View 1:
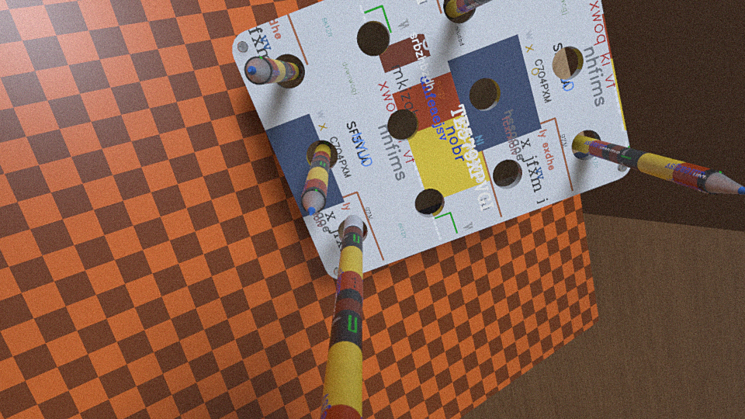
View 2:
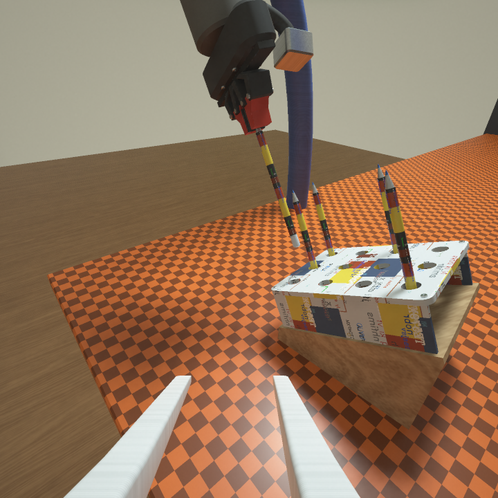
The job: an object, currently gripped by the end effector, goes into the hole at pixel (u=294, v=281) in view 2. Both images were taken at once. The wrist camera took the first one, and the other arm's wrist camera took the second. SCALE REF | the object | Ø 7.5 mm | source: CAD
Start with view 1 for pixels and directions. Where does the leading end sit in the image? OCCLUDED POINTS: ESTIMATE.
[353, 223]
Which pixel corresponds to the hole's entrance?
[352, 231]
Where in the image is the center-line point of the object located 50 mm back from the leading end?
[350, 277]
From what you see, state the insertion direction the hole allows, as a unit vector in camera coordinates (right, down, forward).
[-0.07, -0.28, 0.96]
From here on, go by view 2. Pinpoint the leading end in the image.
[297, 246]
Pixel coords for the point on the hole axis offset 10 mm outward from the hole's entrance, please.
[291, 273]
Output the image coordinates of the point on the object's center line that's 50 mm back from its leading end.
[282, 201]
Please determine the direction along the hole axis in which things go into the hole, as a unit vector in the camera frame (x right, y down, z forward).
[0.30, 0.93, 0.20]
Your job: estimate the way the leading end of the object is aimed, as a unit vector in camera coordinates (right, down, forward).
[0.33, 0.93, 0.16]
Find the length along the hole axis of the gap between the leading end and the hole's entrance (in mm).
34.1 mm
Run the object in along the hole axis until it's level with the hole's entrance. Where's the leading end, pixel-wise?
[305, 276]
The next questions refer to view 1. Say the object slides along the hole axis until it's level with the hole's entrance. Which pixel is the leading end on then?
[351, 200]
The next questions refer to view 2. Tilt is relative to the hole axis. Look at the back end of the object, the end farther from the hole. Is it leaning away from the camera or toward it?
Away
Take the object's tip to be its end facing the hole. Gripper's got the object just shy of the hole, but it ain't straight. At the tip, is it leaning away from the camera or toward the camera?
Toward
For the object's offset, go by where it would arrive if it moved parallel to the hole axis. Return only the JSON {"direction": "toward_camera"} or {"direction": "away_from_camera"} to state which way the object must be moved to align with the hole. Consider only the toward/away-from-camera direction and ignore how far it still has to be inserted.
{"direction": "toward_camera"}
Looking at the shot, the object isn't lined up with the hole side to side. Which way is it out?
Right
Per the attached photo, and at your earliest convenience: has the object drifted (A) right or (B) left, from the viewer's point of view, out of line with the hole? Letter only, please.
A
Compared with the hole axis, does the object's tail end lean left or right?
left
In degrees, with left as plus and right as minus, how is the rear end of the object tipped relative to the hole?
+2°
